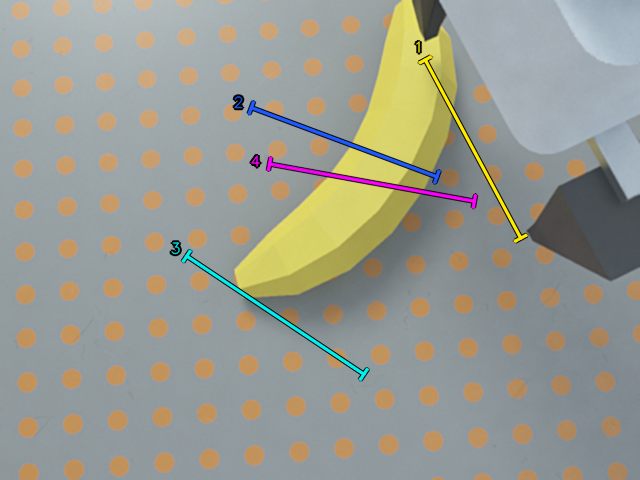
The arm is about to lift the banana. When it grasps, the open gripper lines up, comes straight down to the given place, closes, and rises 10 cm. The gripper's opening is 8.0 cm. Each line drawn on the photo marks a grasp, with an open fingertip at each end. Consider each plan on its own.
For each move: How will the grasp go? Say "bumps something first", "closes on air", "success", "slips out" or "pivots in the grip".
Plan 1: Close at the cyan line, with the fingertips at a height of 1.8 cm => closes on air
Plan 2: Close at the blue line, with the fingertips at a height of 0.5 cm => success
